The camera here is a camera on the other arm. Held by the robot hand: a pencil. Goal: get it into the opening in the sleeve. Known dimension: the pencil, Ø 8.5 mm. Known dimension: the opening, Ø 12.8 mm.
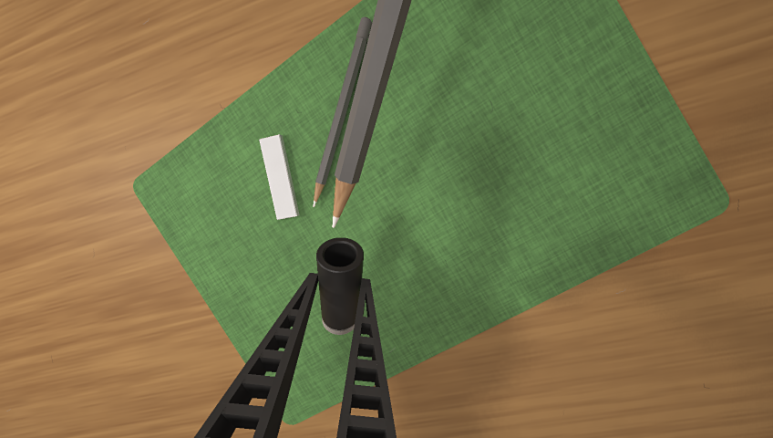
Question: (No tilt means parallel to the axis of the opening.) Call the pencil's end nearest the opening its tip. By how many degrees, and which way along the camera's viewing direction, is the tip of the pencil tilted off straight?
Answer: 12° toward the camera
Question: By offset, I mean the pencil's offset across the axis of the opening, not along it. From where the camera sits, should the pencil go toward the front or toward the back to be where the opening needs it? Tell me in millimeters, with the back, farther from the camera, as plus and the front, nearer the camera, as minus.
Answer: -2.4 mm
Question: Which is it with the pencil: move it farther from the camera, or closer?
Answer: Move it closer to the camera, 2.4 mm.
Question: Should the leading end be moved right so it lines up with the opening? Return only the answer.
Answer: Yes
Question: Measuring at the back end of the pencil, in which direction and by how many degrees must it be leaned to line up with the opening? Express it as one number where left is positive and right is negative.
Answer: +14°
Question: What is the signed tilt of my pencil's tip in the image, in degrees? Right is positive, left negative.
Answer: -14°
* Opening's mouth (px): [340, 253]
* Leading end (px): [333, 227]
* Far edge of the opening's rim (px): [339, 241]
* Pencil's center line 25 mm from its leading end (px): [350, 164]
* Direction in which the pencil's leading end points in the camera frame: [-0.31, 0.85, 0.43]
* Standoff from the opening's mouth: 12.0 mm
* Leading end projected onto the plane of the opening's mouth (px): [334, 249]
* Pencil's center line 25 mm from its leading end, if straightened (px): [331, 168]
